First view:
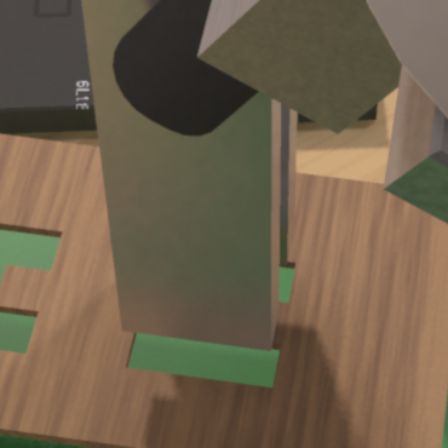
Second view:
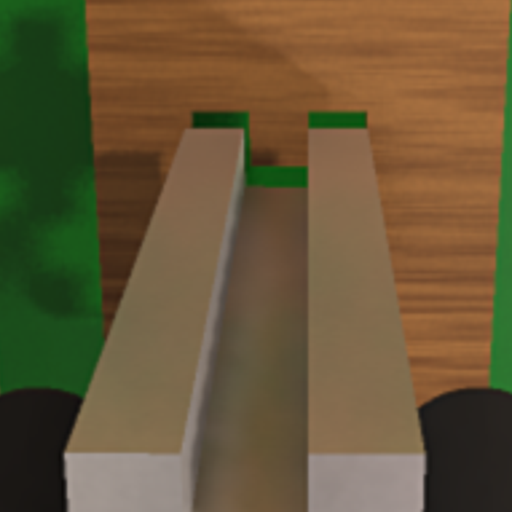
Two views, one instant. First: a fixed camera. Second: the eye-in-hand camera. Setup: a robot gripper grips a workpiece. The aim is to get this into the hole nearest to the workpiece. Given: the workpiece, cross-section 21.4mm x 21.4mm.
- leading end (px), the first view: (210, 277)
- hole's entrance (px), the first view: (212, 313)
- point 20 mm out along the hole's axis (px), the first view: (209, 238)
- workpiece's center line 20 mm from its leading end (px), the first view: (206, 197)
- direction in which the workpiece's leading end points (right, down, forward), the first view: [-0.04, 0.66, 0.75]
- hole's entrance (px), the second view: (279, 197)
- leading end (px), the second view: (276, 218)
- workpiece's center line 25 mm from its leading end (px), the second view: (272, 281)
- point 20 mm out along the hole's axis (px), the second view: (276, 241)
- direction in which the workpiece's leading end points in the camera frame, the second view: [0.01, -0.40, 0.92]
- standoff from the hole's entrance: 10.1 mm
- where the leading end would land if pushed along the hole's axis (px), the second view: (278, 197)
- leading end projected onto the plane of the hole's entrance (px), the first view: (212, 314)
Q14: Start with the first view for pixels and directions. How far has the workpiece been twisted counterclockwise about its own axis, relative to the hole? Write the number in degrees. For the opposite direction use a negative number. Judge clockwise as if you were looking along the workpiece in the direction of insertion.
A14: 0
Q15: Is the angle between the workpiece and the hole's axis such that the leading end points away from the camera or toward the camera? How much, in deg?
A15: 0°
